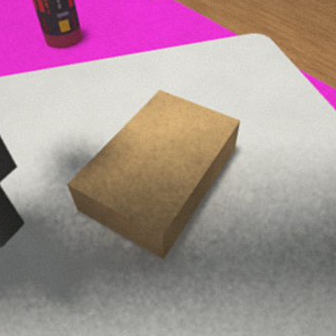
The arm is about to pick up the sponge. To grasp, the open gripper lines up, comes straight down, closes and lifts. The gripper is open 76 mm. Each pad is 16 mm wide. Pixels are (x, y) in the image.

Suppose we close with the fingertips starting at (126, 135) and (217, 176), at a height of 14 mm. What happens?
It's held firmly, and lifts cleanly.
